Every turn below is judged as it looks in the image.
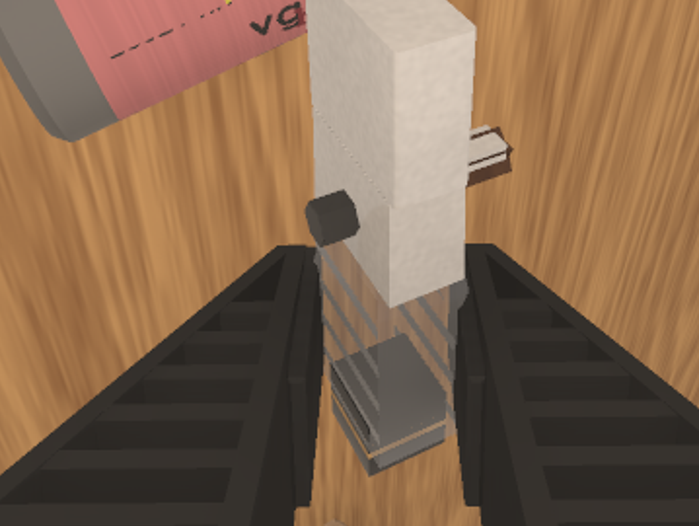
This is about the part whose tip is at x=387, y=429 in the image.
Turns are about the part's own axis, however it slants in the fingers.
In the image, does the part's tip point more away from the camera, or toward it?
Away

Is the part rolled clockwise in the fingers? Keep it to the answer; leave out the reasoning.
No
